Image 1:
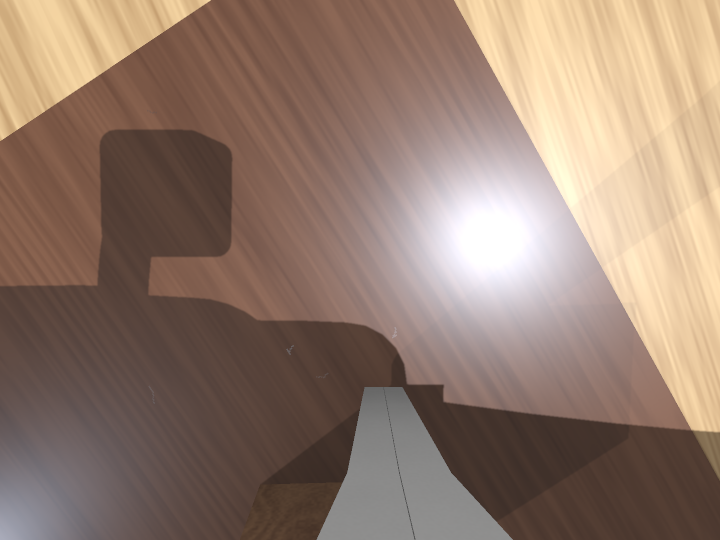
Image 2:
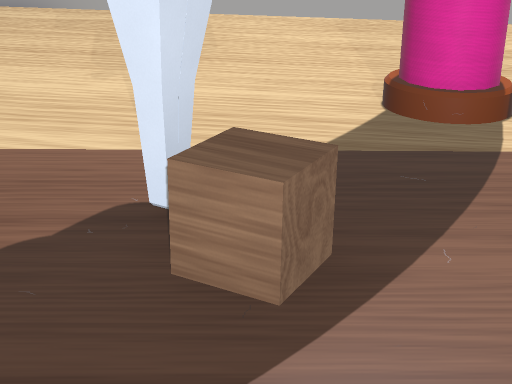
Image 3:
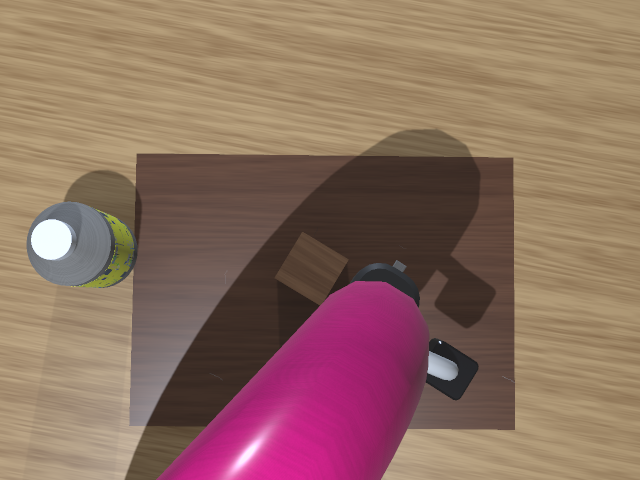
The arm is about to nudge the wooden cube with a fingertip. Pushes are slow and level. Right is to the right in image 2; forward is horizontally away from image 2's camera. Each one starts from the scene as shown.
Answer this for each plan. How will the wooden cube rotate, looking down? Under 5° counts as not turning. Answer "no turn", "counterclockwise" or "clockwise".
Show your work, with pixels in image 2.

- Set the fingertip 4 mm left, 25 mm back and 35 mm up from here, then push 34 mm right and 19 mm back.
Center of mass: (254, 209)
Path: (149, 146) to (234, 163)
The line of the push goes through the center of mass.
That leaves almost no lever to turn it.
Answer: no turn

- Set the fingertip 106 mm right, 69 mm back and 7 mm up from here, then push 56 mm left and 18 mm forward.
Center of mass: (254, 209)
Path: (440, 263) to (282, 239)
The line of the push goes through the center of mass.
That leaves almost no lever to turn it.
Answer: no turn

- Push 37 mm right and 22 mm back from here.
Center of mass: (254, 209)
Path: (168, 203) to (250, 224)
Looking along the push, its line passes 22 mm left of the center of mass.
Pushing on the left turns it clockwise.
Answer: clockwise

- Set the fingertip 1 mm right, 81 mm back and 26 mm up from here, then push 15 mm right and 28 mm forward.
Center of mass: (254, 209)
Path: (141, 226) to (194, 195)
Looking along the push, its line passes 17 mm left of the center of mass.
Pushing on the left turns it clockwise.
Answer: clockwise

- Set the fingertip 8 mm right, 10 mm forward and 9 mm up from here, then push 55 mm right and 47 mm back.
Center of mass: (254, 209)
Path: (187, 176) to (316, 220)
Looking along the push, its line passes 24 mm left of the center of mass.
Pushing on the left turns it clockwise.
Answer: clockwise

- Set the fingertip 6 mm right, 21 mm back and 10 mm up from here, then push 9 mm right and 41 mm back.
Center of mass: (254, 209)
Path: (176, 200) to (188, 244)
Looking along the push, its line passes 26 mm right of the center of mass.
Pushing on the right turns it counterclockwise.
Answer: counterclockwise
